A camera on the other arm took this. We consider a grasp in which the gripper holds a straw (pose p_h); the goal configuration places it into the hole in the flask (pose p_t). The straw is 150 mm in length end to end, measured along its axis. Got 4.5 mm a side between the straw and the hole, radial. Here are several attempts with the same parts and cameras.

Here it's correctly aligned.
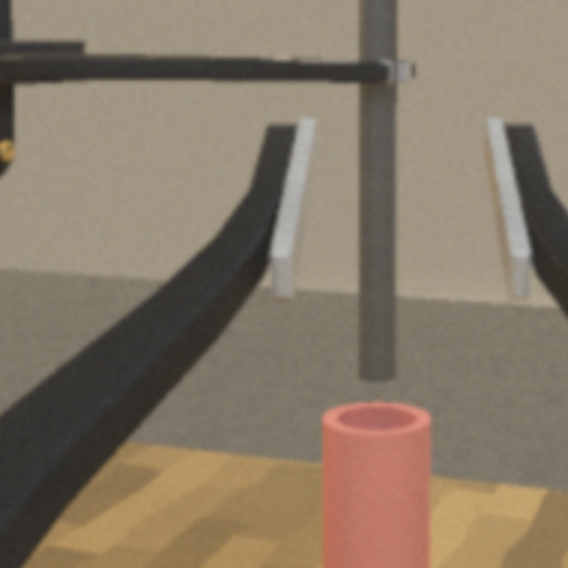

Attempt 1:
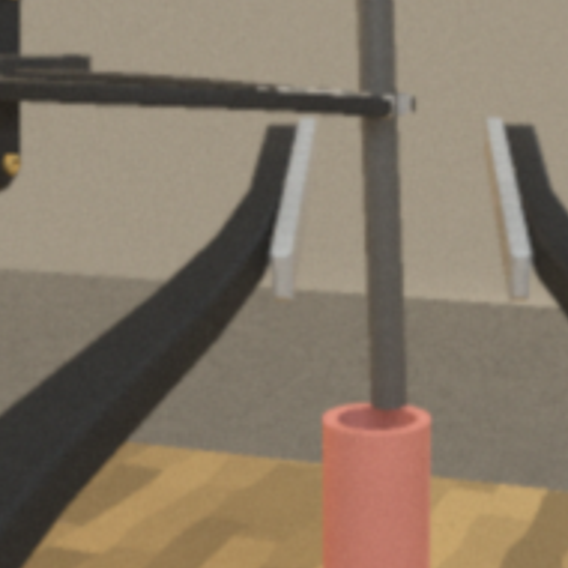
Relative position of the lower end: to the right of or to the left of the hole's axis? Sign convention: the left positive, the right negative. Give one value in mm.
-2.6
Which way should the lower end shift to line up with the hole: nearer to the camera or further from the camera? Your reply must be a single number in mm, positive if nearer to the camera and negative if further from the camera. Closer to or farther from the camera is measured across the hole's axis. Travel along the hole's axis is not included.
+5.0
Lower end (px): (389,405)
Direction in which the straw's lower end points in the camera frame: [0.03, 1.00, 0.08]
